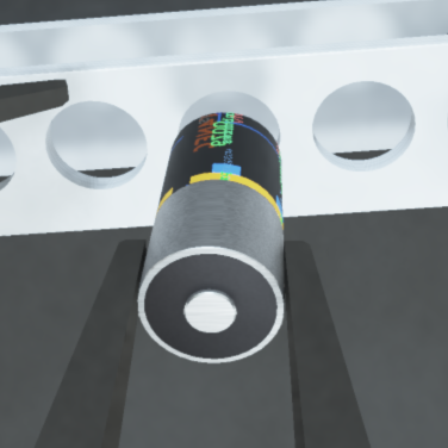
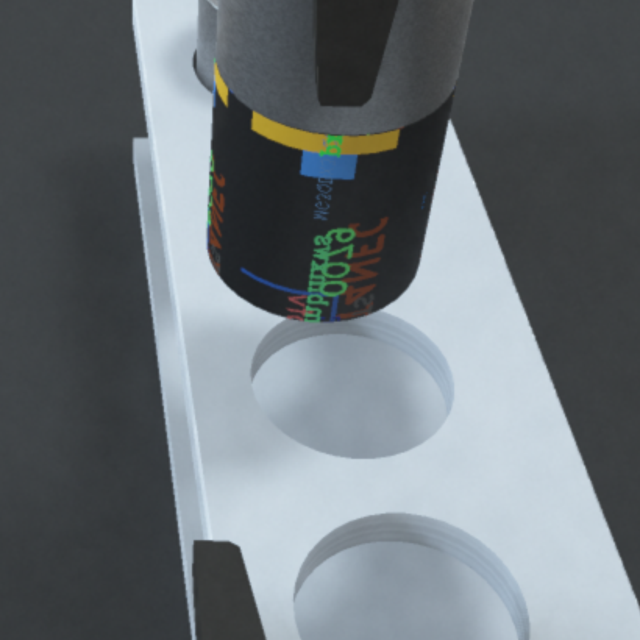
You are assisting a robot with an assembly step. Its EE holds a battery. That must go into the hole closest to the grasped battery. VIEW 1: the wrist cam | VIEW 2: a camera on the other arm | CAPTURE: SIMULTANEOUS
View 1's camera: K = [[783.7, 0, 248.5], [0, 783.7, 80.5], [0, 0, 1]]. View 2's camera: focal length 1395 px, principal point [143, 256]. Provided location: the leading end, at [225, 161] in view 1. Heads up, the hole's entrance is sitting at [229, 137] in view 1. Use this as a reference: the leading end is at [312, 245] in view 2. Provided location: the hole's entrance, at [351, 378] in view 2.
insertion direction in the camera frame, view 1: [0.00, -0.42, 0.91]
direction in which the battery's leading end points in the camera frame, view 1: [0.03, -0.42, 0.91]
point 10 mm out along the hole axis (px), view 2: [360, 327]
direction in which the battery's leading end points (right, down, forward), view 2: [0.00, 0.70, 0.71]
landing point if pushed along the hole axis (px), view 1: [228, 112]

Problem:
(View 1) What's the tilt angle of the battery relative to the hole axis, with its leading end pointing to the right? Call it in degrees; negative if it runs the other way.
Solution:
1

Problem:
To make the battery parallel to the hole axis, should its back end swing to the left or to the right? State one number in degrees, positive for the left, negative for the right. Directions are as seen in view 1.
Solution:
-1
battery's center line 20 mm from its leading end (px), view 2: [328, 118]
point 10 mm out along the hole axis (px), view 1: [228, 156]
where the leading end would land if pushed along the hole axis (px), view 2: [296, 378]

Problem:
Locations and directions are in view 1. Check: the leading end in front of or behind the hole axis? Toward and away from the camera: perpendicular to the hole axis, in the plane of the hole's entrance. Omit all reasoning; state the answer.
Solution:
in front
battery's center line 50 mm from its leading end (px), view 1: [210, 308]
